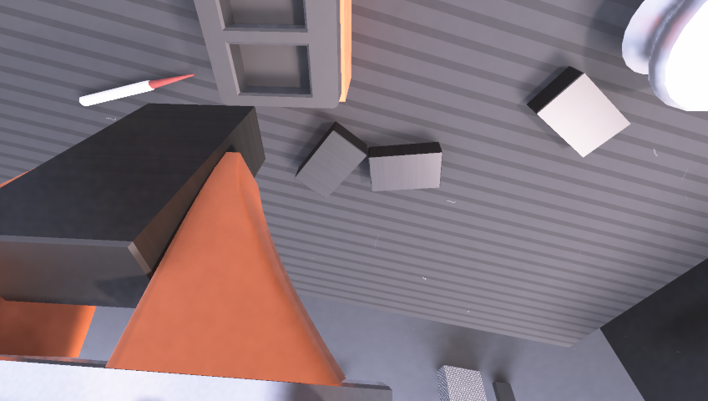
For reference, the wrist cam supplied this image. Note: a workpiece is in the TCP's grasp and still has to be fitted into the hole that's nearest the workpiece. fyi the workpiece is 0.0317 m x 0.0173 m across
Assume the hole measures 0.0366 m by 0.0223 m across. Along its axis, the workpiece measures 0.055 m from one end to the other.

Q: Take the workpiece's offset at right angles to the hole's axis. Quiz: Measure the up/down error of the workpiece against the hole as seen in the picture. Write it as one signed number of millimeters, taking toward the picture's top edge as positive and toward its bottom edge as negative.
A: -1.3 mm
